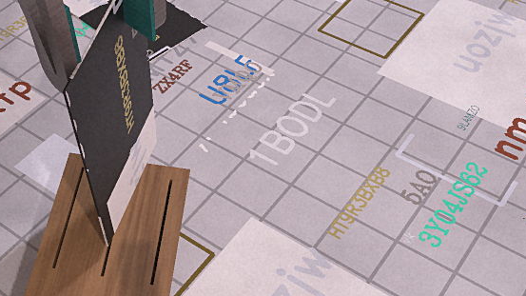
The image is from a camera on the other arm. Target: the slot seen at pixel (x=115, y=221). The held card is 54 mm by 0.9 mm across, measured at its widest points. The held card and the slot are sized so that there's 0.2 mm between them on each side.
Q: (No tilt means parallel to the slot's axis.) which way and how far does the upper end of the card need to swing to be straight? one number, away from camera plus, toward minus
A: +6°
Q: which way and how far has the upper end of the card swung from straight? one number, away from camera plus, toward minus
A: -6°
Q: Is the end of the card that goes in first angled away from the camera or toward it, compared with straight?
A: away
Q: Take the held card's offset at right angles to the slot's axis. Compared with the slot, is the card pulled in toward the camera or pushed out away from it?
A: Pushed out
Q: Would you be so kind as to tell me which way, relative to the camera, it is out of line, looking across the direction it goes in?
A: Away from the camera
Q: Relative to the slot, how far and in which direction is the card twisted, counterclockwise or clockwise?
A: It's twisted 12° clockwise.
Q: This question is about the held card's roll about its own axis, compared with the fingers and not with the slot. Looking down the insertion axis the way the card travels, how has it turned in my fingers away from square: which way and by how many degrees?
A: Counterclockwise, 27 degrees
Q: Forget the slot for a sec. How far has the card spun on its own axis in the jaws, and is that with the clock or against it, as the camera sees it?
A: 27 degrees against the clock
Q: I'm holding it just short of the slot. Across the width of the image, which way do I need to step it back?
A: To the left.
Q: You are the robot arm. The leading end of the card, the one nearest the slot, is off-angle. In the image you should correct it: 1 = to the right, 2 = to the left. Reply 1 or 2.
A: 2
